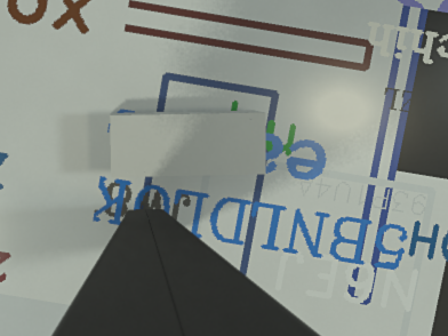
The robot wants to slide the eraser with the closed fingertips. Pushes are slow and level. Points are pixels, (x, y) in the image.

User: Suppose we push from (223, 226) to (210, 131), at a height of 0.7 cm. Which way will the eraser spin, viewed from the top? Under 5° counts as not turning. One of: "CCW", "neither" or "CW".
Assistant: CCW
